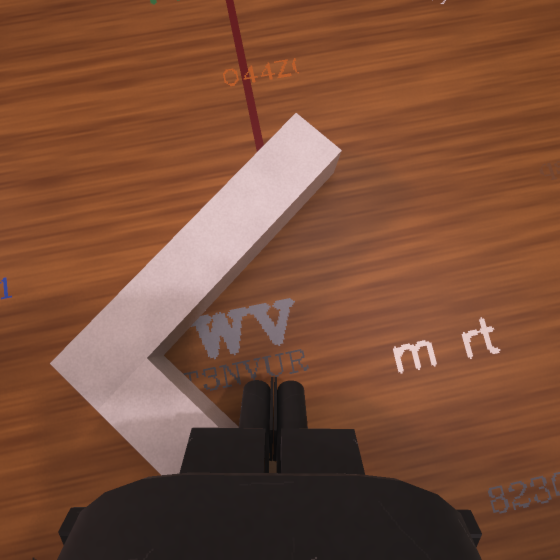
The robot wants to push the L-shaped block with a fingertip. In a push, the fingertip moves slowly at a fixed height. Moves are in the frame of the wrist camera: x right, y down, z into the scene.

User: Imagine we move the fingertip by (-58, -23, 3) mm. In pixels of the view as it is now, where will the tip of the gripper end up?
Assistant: (109, 325)

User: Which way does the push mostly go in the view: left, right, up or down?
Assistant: left

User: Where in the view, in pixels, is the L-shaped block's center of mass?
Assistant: (205, 319)

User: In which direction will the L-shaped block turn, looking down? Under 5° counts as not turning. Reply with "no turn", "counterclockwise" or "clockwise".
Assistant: clockwise
